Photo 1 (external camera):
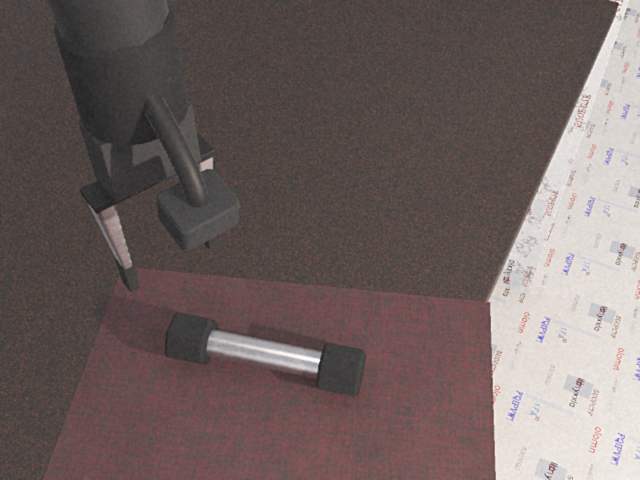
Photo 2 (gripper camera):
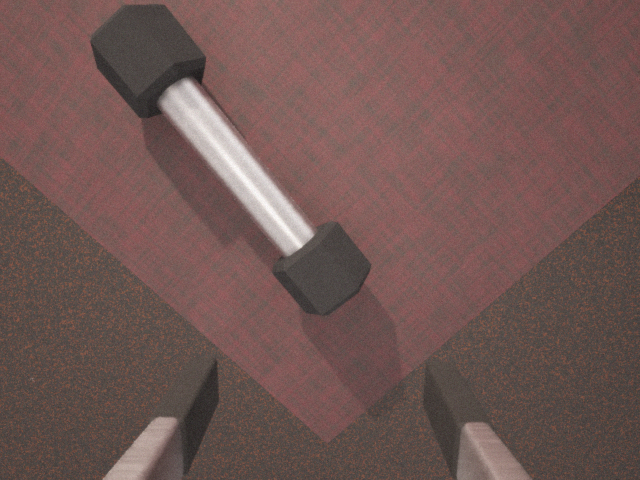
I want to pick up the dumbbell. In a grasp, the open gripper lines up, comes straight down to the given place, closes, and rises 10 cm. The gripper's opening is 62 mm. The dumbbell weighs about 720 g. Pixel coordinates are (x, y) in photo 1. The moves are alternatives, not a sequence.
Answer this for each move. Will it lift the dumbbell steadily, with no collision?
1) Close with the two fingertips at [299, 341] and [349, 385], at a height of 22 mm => No.
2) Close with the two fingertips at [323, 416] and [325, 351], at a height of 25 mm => No.
